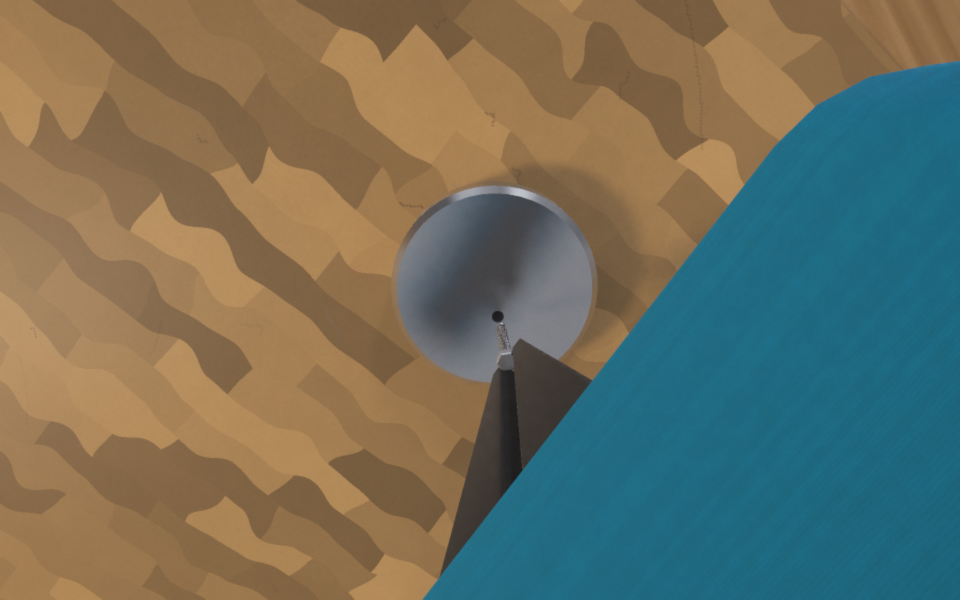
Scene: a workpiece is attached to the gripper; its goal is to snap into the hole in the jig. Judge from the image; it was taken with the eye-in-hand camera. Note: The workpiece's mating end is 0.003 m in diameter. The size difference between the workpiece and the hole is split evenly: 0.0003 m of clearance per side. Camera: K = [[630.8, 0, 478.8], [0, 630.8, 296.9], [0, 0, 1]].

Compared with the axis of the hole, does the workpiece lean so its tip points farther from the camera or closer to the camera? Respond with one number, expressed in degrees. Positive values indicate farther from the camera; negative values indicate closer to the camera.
-1
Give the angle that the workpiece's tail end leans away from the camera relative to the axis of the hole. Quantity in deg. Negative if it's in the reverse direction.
1
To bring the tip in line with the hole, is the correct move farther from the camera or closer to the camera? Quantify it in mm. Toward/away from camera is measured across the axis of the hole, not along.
0.5 mm closer
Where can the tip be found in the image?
(501, 328)
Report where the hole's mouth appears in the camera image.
(497, 316)
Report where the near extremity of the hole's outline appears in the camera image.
(497, 310)
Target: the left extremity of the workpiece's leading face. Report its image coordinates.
(495, 328)
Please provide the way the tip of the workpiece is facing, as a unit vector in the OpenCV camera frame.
[-0.03, -0.28, 0.96]
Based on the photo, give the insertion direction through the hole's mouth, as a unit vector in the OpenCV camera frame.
[0.00, -0.26, 0.97]
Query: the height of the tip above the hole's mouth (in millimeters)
9.6
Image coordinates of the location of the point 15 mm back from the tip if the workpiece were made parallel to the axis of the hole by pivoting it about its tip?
(503, 346)
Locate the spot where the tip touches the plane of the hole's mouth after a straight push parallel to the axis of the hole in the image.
(500, 318)
